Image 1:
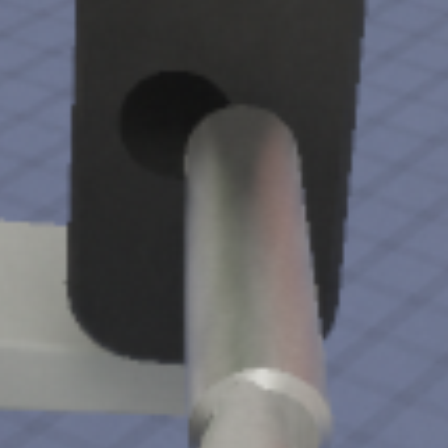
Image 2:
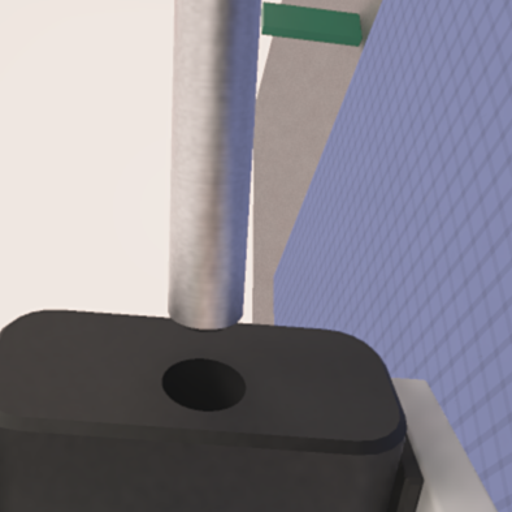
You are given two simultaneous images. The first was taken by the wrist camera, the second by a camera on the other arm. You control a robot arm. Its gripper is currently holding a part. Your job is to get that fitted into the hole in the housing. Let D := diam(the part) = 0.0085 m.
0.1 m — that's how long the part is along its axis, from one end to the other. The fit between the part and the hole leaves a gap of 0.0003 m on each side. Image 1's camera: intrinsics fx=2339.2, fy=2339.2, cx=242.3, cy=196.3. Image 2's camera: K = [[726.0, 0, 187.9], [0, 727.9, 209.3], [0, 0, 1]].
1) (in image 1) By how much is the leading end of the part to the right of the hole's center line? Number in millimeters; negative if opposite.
5
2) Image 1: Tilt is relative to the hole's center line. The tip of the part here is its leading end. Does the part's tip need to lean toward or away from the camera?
It needs to lean toward the camera.
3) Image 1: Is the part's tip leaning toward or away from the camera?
It's leaning away from the camera.
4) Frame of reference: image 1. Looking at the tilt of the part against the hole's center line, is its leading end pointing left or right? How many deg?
Left, 4°
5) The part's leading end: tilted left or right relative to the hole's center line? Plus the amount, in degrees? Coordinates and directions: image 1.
Left, 4°
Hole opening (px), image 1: [177, 125]
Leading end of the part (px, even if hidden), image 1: [241, 154]
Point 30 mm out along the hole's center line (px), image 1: [138, 305]
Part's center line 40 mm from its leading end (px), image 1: [258, 401]
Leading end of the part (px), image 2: [205, 317]
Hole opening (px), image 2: [203, 383]
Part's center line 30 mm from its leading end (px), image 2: [216, 44]
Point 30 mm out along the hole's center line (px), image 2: [230, 115]
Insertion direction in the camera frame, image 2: [-0.07, 0.91, 0.40]
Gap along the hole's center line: 5 mm
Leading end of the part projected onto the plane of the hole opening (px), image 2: [201, 354]
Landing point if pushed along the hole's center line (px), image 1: [245, 127]
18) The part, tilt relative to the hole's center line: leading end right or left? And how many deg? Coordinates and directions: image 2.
Right, 3°
